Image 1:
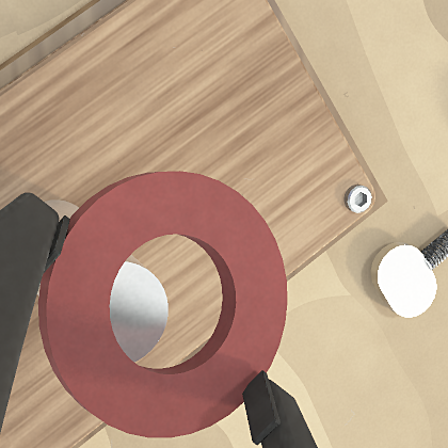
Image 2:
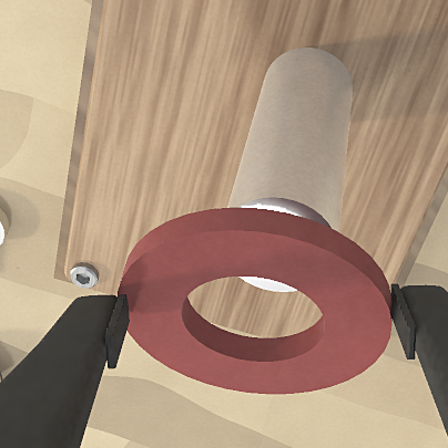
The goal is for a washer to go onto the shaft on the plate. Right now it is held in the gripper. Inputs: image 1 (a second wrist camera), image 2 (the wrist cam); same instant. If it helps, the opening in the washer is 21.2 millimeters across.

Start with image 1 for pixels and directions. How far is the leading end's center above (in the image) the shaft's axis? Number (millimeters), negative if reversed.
3.2
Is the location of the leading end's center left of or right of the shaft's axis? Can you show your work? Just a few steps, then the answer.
Leading end at (162, 300), shaft at (115, 315)
Gap along the axis ≈ 4.2 mm
Pushed straight on, it lands at (154, 292)
Its miss has a component of 39.6 px right
Scale that way ≈ 6.04 px/mm
Offset = 39.6 / 6.04 = 6.6 mm
Answer: right
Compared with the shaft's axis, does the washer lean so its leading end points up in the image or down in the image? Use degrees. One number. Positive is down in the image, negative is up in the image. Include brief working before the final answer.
Leading end at (162, 300)
10 mm back along its center line: (191, 309)
If it were straight, that would be at (184, 321)
The difference has a component of 11.0 px up in the image
At about 6.61 px/mm, that's 11.0 / 6.61 = 1.7 mm
Its tail end leans asin(1.7 / 10) = 10° that way, so its leading end points down in the image
Answer: 10
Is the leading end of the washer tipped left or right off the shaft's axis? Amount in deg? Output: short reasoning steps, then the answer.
Leading end at (162, 300)
10 mm back along its center line: (191, 309)
If it were straight, that would be at (184, 321)
The difference has a component of 7.8 px right
At about 6.55 px/mm, that's 7.8 / 6.55 = 1.2 mm
Its tail end leans asin(1.2 / 10) = 7° that way, so its leading end points left
Answer: 7° left
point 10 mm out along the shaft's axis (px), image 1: (132, 337)
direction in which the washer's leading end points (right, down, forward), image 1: [-0.41, 0.00, 0.91]
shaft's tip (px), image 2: (278, 246)
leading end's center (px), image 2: (256, 297)
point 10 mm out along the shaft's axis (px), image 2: (269, 290)
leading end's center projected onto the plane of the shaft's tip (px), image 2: (259, 279)
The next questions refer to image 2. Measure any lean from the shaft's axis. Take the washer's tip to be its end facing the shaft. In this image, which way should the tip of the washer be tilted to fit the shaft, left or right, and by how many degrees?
Right, 3 degrees
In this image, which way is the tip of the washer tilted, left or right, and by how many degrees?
Left, 3 degrees
